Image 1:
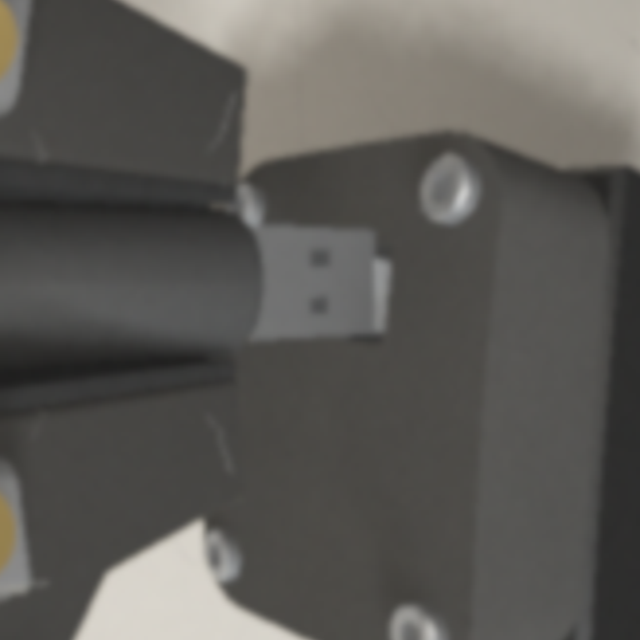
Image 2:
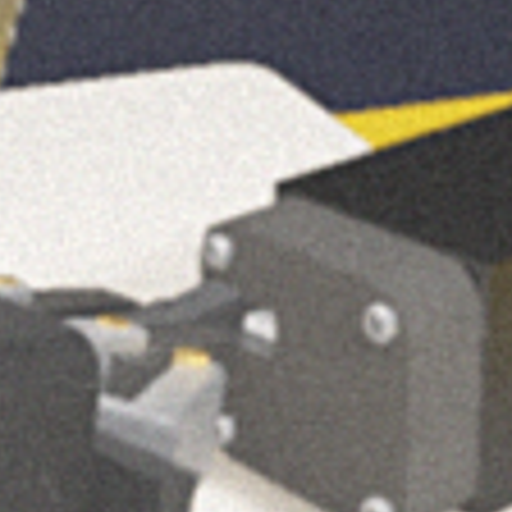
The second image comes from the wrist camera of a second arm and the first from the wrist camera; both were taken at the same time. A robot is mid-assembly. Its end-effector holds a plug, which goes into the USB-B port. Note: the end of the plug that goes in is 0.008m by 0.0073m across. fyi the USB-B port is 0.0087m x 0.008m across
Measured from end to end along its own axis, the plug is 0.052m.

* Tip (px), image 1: [349, 282]
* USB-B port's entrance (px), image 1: [359, 293]
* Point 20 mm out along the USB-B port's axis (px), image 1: [168, 265]
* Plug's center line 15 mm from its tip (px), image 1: [189, 282]
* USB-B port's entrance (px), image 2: [257, 329]
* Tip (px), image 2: [227, 306]
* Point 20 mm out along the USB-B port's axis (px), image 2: [160, 367]
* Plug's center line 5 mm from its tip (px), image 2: [205, 317]
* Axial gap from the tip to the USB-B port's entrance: 6.0 mm
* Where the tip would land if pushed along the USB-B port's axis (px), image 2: [255, 295]
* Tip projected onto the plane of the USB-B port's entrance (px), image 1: [401, 290]
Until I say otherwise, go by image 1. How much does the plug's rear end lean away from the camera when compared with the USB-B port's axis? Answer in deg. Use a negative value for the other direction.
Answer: 1.1
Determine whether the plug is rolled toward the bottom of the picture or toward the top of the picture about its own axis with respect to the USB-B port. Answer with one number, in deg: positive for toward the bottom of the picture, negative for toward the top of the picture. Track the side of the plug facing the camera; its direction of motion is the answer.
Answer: 0.0
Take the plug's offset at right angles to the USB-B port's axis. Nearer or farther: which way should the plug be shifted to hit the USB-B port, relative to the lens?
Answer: Farther
